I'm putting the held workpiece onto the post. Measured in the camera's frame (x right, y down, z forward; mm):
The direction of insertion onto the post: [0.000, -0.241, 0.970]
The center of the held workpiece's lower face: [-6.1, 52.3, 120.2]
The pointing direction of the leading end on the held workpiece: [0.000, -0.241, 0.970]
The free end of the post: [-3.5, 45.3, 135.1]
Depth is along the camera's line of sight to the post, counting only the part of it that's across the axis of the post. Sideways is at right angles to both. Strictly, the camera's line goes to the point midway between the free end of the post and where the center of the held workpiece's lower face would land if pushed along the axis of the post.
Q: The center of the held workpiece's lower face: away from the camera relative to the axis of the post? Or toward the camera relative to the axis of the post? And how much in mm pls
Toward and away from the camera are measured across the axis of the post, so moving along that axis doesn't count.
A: 3.3 mm away

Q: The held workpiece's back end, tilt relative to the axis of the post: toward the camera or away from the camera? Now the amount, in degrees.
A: 0°

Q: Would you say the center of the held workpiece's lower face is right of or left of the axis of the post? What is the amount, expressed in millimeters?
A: 2.3 mm left

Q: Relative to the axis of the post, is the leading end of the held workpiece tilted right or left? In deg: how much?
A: 0°
